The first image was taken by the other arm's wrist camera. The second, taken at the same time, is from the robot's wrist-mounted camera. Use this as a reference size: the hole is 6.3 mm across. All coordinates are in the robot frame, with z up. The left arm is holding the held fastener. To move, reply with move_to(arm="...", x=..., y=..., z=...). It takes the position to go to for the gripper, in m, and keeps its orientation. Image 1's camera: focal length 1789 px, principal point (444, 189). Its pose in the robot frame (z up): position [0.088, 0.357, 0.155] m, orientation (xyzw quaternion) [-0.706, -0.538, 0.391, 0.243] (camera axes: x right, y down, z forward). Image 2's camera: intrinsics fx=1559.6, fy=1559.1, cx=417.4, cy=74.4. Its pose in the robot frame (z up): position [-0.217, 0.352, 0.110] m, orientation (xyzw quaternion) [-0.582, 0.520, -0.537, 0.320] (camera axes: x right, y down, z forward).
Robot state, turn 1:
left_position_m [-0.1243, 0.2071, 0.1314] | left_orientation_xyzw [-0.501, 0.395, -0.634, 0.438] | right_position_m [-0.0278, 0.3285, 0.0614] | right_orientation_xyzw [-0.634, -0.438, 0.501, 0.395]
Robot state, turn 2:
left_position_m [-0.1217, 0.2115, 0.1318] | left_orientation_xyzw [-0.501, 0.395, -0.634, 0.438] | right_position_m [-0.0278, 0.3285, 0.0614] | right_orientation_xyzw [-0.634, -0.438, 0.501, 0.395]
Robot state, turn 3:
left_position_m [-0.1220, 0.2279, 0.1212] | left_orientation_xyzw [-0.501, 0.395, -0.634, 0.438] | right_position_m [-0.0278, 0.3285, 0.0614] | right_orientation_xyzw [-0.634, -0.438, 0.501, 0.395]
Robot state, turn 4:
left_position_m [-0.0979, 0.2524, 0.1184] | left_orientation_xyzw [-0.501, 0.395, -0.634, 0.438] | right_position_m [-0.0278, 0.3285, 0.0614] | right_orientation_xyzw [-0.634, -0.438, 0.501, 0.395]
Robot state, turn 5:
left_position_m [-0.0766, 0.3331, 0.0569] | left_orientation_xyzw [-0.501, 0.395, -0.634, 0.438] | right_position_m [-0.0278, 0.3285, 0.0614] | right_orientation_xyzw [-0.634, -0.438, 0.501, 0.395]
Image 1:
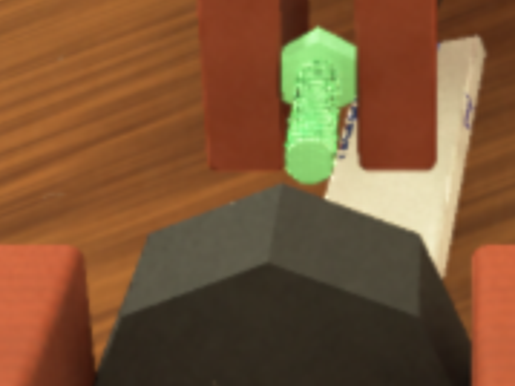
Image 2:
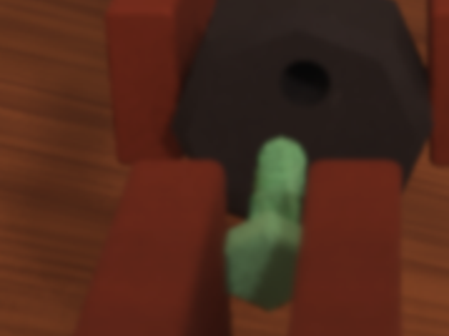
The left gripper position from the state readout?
[-0.0766, 0.3331, 0.0569]
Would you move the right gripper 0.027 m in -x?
move_to(arm="right", x=-0.0548, y=0.3285, z=0.0614)
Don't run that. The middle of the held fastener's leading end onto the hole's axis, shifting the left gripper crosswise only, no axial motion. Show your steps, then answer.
Now at [-0.0766, 0.3331, 0.0569]
Move by [0.0000, -0.0012, -0.0002]
x: -0.0766 + 0.0000 = -0.0766
y: 0.3331 - 0.0012 = 0.3319
z: 0.0569 - 0.0002 = 0.0567
=> move_to(arm="left", x=-0.0766, y=0.3319, z=0.0567)
